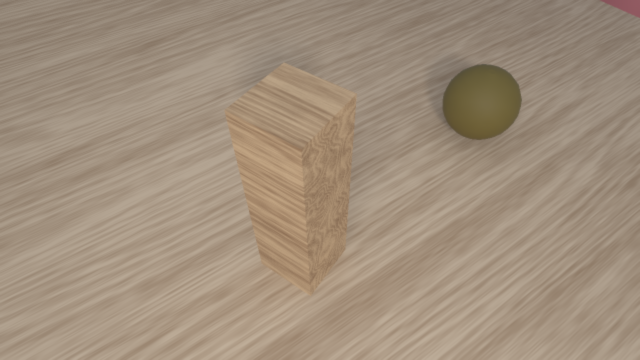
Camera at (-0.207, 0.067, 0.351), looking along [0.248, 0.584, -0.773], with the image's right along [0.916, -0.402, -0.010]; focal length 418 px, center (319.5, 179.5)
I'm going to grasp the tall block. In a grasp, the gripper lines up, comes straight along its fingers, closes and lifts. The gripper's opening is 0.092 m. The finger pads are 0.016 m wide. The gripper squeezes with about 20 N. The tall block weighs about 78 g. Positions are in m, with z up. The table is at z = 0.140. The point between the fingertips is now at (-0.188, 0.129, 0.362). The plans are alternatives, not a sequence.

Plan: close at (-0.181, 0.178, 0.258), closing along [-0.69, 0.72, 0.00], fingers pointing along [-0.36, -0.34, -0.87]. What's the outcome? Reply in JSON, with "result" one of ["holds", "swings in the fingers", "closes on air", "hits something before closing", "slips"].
{"result": "closes on air"}

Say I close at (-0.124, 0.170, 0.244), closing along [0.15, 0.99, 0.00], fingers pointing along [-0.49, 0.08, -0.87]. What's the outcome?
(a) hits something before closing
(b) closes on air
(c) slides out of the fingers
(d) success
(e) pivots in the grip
b

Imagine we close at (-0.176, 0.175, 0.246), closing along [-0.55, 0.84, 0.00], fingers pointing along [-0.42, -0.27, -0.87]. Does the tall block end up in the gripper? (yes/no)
yes

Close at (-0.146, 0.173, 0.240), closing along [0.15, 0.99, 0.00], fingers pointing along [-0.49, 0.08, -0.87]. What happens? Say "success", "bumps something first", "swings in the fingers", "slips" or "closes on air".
slips
